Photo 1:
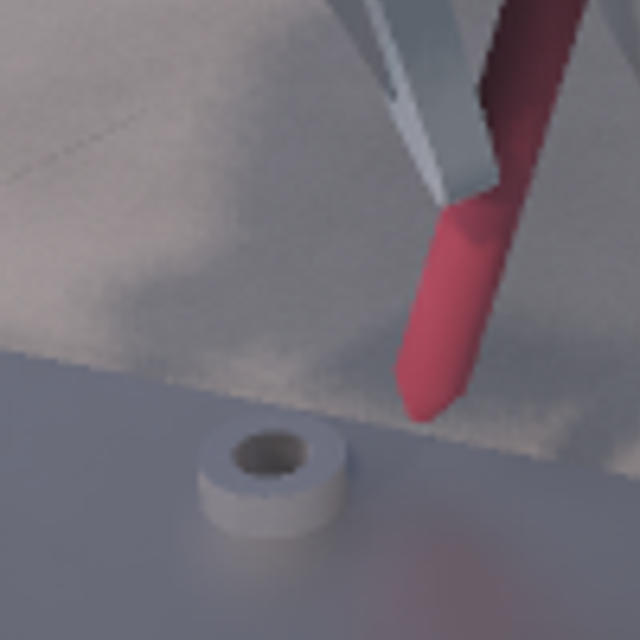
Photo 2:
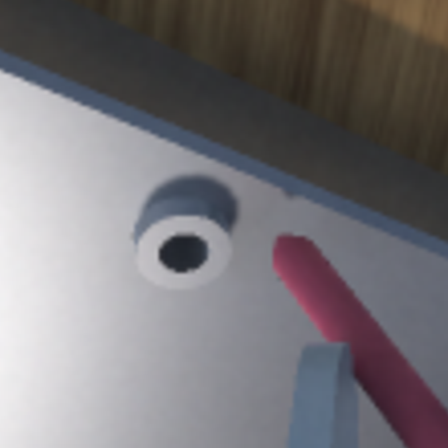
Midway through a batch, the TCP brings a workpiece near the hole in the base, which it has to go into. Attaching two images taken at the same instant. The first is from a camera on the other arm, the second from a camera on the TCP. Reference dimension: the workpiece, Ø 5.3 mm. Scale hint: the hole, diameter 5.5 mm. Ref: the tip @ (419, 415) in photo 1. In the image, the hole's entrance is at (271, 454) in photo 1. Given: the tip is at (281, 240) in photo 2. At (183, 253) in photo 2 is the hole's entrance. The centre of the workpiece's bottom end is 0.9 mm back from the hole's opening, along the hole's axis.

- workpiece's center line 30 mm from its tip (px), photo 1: (532, 42)
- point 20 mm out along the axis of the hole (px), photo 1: (252, 210)
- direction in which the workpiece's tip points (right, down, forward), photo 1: [-0.21, 0.83, 0.52]
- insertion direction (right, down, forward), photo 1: [0.08, 0.83, 0.55]
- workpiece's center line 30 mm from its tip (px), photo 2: (411, 408)
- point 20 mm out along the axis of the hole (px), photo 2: (199, 374)
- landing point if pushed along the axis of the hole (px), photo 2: (280, 236)
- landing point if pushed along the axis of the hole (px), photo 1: (420, 425)
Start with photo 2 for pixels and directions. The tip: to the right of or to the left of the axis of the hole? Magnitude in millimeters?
right, 10.8 mm
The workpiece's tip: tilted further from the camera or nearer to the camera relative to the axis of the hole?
nearer
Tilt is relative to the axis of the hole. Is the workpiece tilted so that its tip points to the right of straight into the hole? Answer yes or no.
no
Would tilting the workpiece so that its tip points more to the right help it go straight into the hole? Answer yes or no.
yes
